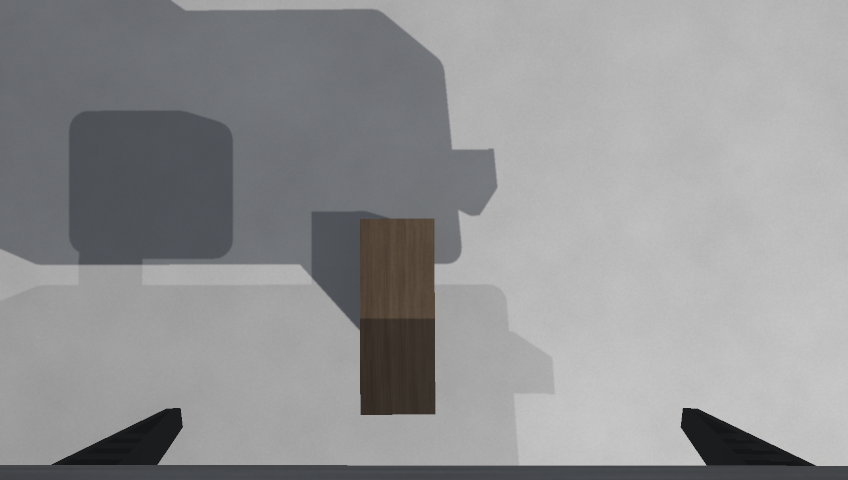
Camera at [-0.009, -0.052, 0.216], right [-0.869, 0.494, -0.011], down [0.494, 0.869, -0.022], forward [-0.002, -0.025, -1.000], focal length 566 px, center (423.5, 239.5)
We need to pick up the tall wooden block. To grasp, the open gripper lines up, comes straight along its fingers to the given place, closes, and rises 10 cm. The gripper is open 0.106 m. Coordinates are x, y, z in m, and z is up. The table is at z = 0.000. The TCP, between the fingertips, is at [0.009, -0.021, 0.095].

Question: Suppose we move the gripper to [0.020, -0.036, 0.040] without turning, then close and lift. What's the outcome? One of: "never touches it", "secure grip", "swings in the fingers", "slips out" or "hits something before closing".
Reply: secure grip

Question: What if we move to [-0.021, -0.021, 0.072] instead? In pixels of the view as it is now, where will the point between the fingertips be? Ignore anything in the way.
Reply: [532, 333]

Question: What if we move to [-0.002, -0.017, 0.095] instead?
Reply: [486, 411]

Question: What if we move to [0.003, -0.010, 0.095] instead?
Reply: [478, 451]
